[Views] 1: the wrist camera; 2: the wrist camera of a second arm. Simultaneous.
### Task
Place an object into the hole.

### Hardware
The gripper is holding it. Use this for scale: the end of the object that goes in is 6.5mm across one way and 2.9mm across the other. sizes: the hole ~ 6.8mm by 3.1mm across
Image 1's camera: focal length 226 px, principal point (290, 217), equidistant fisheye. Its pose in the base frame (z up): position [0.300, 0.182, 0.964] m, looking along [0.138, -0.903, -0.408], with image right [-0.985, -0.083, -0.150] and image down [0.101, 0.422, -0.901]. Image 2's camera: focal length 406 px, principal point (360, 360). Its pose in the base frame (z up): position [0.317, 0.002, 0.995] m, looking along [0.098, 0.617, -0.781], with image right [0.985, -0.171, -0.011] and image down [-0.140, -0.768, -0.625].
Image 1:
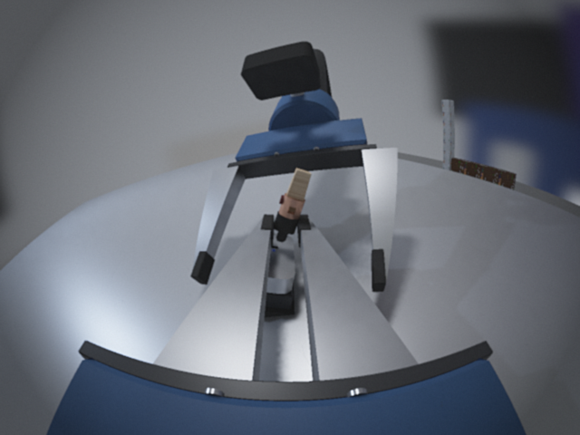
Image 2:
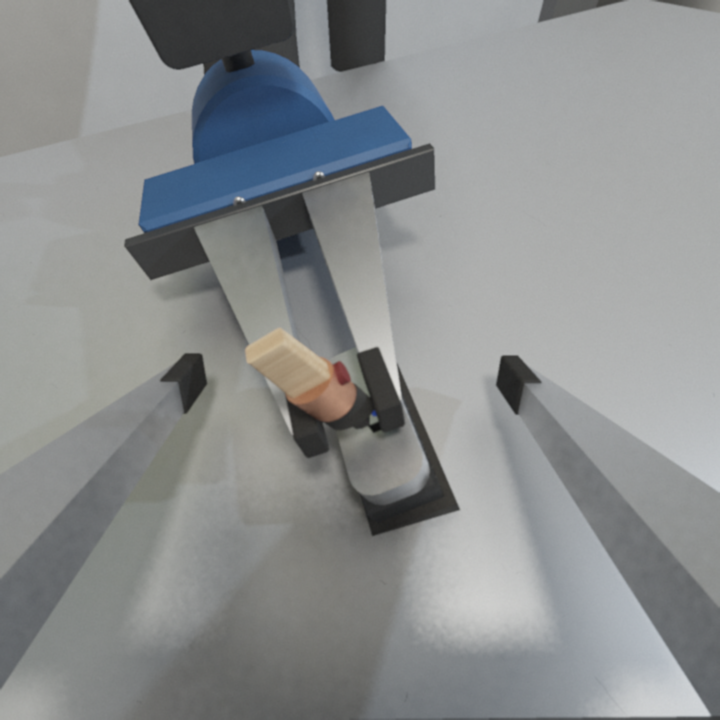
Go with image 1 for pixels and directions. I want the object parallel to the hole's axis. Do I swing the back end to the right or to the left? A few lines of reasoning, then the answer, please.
Tip at (279, 241)
30 mm back along its center line: (294, 198)
If it were straight, that would be at (286, 196)
The difference has a component of 7.8 px to the right
At about 1.71 px/mm, that's 7.8 / 1.71 = 4.6 mm
Its back end leans asin(4.6 / 30) = 9° that way, so its tip points to the left
So: Left

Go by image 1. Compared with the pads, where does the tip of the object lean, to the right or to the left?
Left

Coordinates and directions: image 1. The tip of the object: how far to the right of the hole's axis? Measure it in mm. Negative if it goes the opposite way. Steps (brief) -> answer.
Tip at (279, 241), hole at (274, 247)
Gap along the axis ≈ 4.7 mm
Pushed straight in, it lands at (278, 247)
Its miss has a component of 4.8 px to the right
Scale that way ≈ 1.55 px/mm
Offset = 4.8 / 1.55 = 3.1 mm
So: +3.1

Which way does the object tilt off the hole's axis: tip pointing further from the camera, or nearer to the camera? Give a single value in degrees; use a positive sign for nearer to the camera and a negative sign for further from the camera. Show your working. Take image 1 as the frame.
If it were straight, the object would be seen about 60° from end-on
It's seen about 61° from end-on
Its back end leans 61 - 60 = 1° further from the camera, so its tip points nearer to the camera
So: +1
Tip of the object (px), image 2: (365, 424)
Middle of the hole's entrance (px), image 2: (379, 425)
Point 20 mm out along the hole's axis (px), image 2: (358, 394)
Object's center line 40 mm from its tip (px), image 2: (285, 361)
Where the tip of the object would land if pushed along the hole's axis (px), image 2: (369, 430)

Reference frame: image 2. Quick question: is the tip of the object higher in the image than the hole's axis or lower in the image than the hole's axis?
Lower

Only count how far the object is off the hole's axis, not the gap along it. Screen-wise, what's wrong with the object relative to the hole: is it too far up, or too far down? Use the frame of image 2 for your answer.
It's too far down on the screen.
